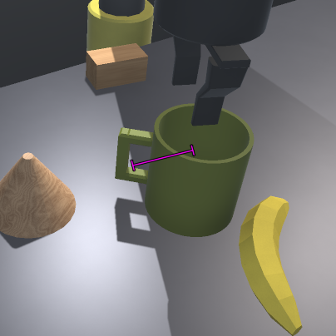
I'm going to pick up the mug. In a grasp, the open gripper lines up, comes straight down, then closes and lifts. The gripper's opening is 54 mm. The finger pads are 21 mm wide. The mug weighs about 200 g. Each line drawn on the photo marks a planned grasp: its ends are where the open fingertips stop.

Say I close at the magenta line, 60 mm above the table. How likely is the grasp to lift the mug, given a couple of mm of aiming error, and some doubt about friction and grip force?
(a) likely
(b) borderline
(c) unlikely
a
